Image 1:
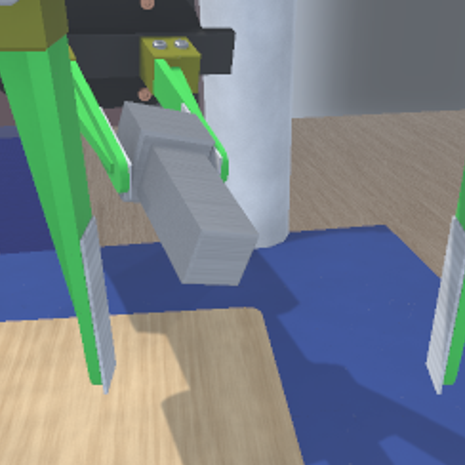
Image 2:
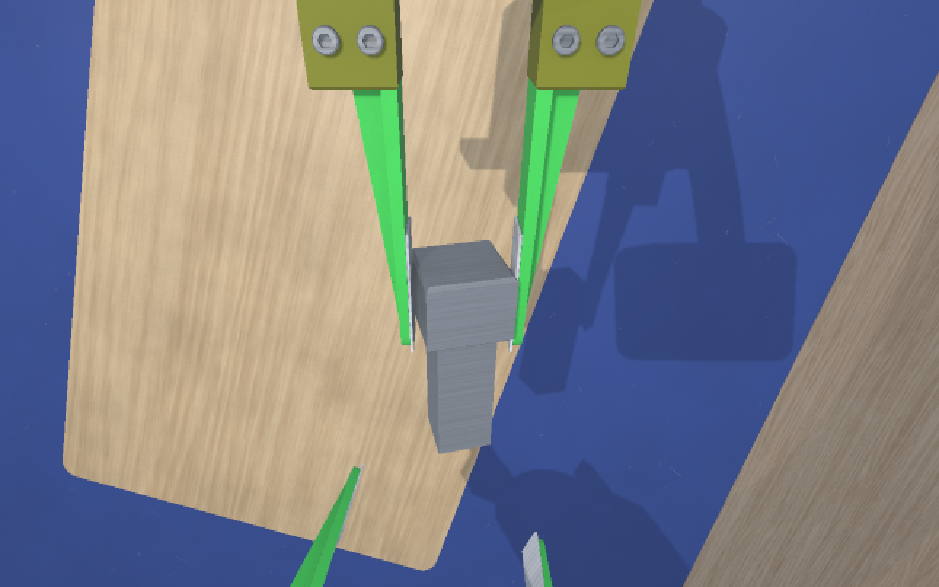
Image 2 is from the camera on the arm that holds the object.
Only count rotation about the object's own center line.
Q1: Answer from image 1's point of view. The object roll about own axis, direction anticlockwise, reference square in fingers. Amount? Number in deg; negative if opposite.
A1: -13.4
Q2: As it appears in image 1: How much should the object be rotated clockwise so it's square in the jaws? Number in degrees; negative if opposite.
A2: -13.4
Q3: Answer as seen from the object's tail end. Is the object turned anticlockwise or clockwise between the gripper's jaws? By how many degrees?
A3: Anticlockwise, 13.4°
